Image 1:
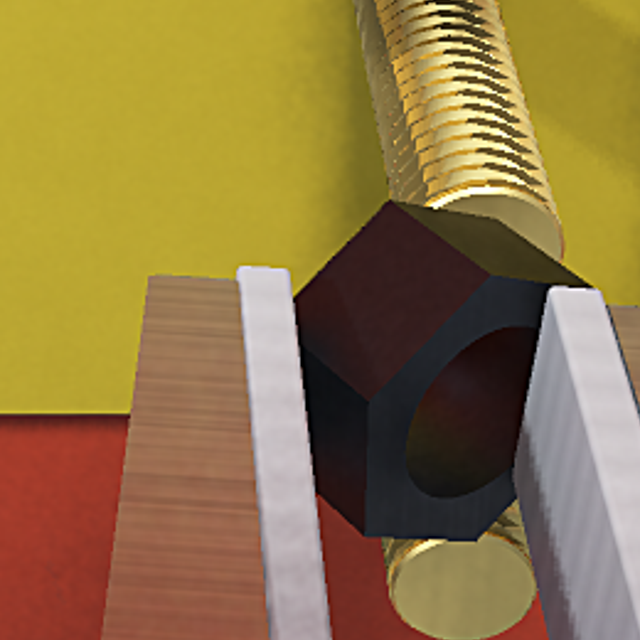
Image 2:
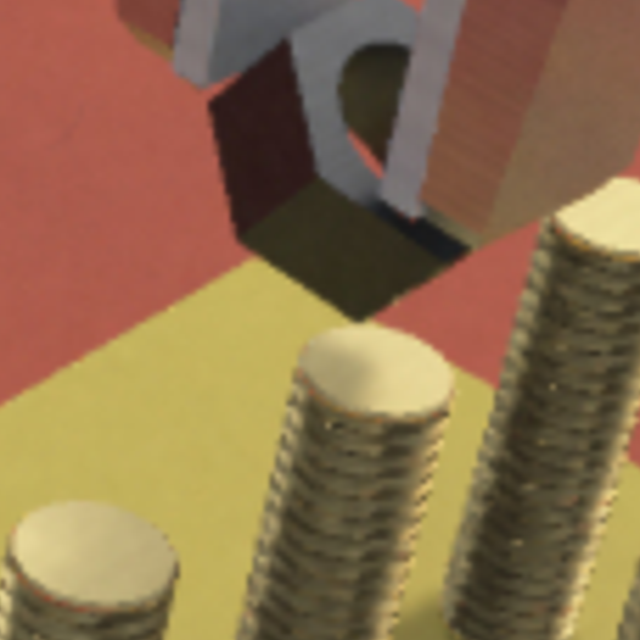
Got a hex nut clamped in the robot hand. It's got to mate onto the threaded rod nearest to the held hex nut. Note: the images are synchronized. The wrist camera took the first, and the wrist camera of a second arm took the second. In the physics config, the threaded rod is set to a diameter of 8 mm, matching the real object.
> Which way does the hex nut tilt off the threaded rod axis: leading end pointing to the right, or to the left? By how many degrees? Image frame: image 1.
left, 33°

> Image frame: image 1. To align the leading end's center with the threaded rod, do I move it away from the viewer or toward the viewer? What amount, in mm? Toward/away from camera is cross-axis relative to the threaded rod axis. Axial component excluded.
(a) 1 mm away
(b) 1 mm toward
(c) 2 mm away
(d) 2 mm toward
c

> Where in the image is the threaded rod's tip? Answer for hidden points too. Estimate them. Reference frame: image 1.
(484, 254)

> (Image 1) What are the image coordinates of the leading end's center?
(381, 330)

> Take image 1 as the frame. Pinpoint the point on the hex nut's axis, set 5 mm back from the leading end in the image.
(455, 390)

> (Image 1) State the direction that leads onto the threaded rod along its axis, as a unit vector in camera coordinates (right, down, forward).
[0.06, -0.47, 0.88]

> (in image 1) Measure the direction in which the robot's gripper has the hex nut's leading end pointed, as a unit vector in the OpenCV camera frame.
[-0.51, -0.37, 0.78]

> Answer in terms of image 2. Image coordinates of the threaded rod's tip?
(378, 369)

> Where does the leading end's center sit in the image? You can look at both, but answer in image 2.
(324, 190)

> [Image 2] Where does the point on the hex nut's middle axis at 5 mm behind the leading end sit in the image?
(389, 141)

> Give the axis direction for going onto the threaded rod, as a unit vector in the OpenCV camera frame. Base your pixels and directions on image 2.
[-0.11, 0.76, 0.64]

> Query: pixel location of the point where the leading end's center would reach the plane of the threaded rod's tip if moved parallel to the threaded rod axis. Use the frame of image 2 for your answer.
(298, 309)

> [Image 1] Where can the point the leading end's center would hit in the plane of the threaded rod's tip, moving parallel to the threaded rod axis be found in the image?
(365, 237)
